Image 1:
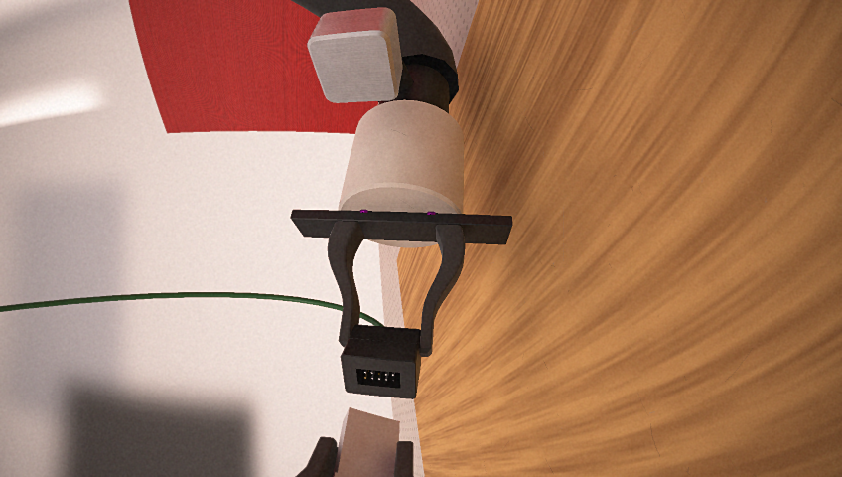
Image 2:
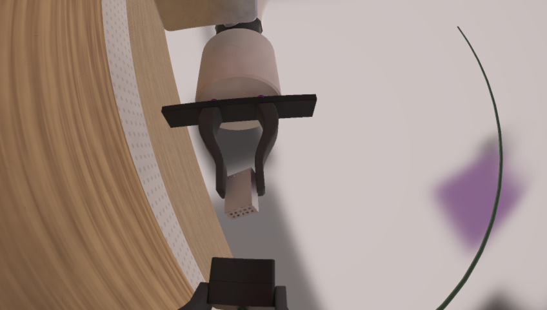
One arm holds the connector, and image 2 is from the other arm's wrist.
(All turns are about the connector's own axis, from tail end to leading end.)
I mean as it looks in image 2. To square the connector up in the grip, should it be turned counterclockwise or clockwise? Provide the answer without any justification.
Clockwise
